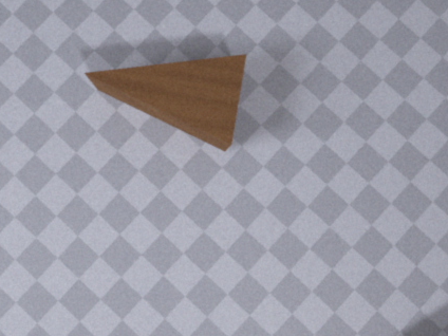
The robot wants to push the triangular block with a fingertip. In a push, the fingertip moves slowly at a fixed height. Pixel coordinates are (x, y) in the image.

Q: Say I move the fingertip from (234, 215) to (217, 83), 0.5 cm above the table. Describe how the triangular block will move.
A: It slides, and turns counterclockwise by about 55° (seen from above).

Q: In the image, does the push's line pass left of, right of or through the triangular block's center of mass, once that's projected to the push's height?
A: Right of it

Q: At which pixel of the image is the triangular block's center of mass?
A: (187, 98)

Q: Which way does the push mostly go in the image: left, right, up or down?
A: up
